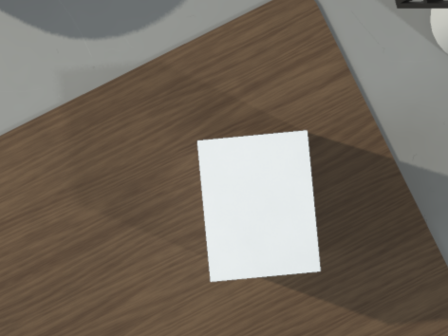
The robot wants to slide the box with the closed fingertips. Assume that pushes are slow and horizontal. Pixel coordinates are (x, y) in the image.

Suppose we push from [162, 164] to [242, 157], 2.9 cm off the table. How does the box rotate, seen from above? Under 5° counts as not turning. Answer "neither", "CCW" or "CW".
CW
